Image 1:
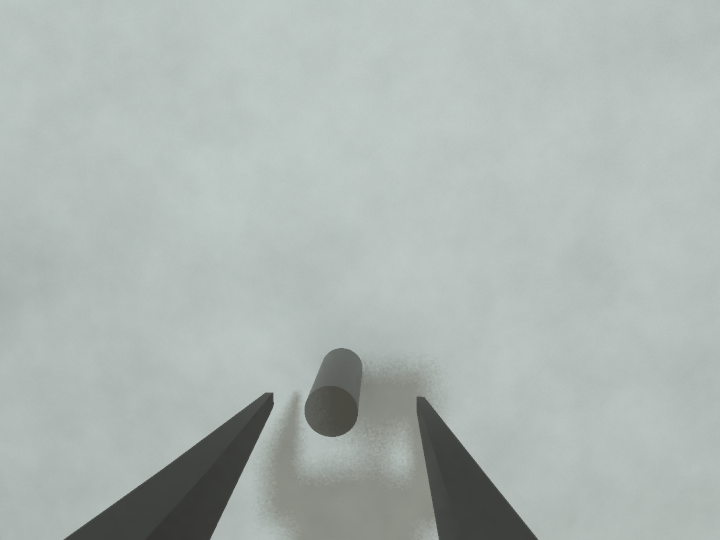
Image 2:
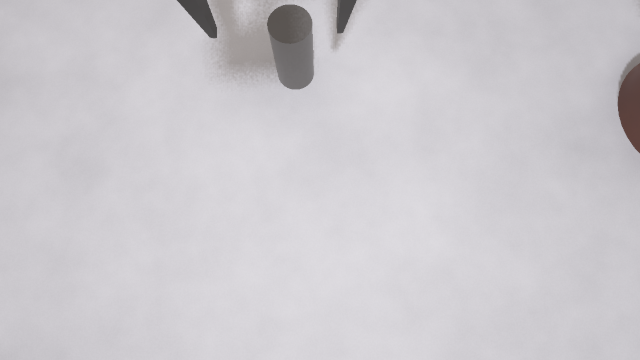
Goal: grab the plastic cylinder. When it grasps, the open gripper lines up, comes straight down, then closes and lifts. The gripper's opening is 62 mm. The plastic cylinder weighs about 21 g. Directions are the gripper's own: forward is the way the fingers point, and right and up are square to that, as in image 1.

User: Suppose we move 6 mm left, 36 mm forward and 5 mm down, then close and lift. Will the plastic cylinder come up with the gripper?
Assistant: Yes.

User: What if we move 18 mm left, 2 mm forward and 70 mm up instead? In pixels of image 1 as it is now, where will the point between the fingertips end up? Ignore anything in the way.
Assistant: (302, 238)

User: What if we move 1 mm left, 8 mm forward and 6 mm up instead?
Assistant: (343, 379)
